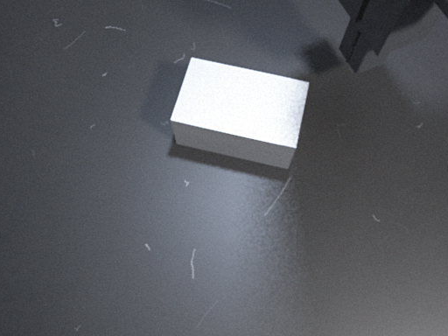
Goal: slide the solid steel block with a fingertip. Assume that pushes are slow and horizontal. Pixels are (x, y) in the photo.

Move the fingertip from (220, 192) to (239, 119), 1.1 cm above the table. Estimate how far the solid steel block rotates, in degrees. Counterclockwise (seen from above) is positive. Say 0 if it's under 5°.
0
